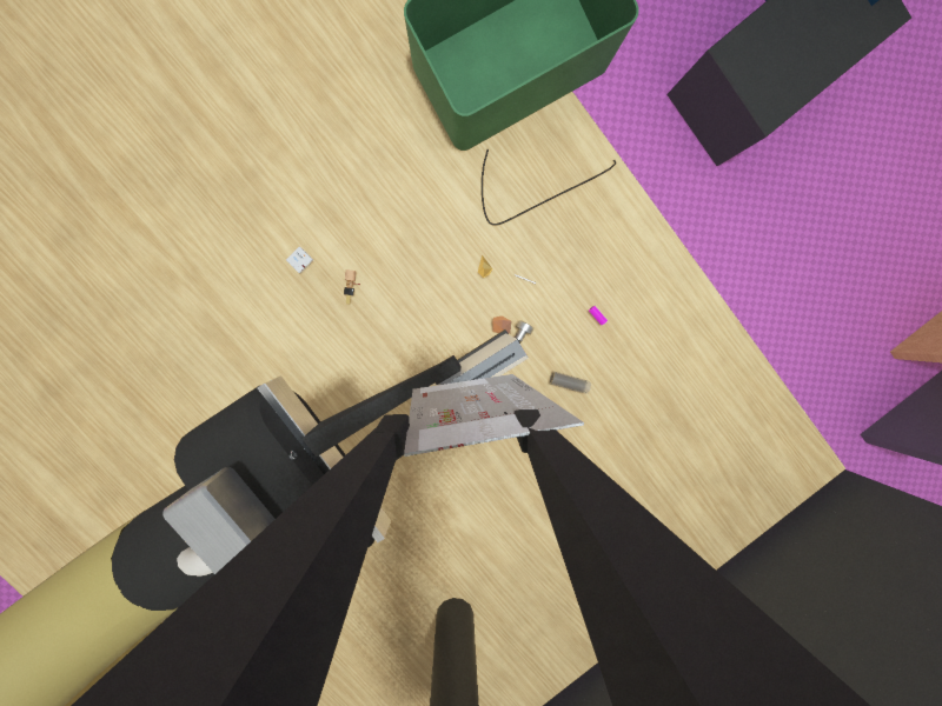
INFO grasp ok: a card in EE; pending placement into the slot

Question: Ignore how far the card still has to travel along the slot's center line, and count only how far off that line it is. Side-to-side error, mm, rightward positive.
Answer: -5 mm
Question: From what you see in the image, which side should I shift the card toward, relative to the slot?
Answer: The right
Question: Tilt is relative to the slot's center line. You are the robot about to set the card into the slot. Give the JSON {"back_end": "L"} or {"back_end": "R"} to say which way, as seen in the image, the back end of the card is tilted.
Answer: {"back_end": "R"}
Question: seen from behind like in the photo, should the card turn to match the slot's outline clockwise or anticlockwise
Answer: anticlockwise
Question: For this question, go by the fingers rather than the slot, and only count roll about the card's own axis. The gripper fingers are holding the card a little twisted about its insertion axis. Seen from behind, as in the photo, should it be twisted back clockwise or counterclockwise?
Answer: Clockwise
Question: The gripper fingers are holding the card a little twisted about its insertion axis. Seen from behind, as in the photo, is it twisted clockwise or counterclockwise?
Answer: Counterclockwise
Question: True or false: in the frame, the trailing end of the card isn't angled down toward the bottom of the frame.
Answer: True
